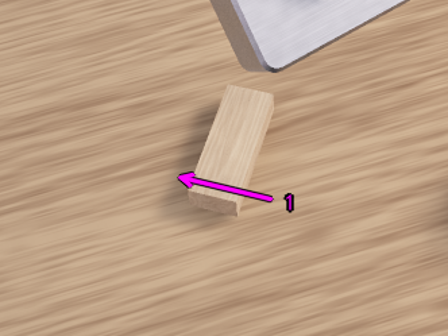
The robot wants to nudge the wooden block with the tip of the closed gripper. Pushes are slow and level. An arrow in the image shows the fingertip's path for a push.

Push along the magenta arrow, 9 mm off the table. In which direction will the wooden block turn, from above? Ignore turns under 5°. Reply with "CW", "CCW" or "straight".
CW
